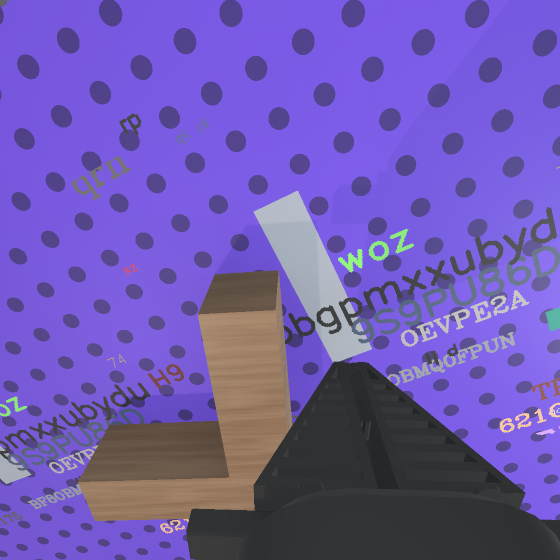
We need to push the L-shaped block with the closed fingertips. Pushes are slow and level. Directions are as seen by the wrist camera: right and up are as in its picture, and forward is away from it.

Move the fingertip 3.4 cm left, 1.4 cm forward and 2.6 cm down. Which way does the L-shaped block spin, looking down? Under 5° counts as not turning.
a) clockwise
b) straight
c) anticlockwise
b
